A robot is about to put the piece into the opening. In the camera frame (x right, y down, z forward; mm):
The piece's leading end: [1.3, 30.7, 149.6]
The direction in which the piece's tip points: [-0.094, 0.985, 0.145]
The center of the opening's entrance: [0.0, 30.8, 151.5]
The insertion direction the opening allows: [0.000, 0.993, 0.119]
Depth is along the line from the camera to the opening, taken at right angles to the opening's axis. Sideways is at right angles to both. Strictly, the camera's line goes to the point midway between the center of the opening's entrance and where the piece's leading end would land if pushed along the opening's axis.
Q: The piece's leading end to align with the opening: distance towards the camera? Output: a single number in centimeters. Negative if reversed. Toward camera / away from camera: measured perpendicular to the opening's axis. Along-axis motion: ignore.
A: -0.2
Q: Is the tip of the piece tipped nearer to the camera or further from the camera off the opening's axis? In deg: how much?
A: further, 1.5 deg
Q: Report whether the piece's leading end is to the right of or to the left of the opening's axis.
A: right
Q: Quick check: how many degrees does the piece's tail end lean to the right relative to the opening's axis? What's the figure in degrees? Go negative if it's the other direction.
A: +5.4
